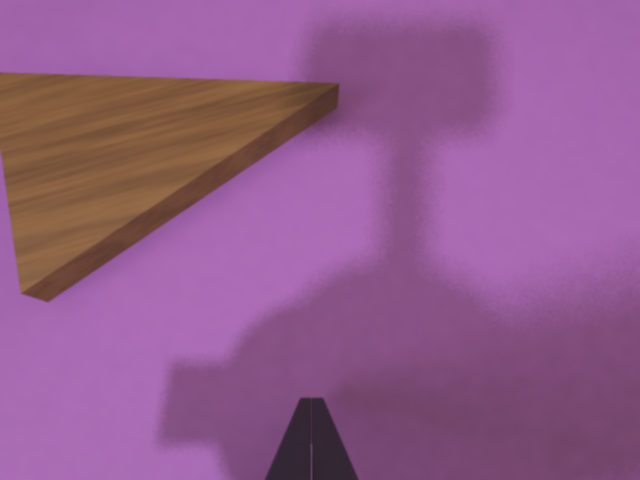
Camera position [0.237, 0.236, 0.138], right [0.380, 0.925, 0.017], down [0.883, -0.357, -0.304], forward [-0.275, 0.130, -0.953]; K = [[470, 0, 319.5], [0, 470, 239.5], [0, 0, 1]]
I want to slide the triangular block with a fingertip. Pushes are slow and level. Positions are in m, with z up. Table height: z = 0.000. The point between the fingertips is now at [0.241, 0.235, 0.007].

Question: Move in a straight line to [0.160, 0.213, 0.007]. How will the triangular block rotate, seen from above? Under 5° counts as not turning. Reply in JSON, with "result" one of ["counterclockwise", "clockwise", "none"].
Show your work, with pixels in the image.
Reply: The push goes from [311, 405] to [144, 173].
In the image, it goes mostly up.
The center of mass is at [130, 153].
The push's line passes through the center of mass.
Pushing up, through the center of mass, slides it with almost no turn.
Answer: {"result": "none"}
